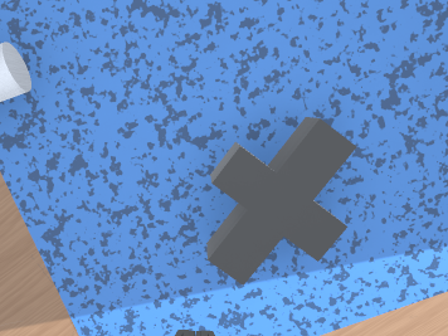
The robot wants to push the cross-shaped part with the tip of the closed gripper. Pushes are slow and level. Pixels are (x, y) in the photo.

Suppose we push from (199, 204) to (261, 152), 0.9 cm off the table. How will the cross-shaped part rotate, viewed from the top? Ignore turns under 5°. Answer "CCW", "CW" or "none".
CW
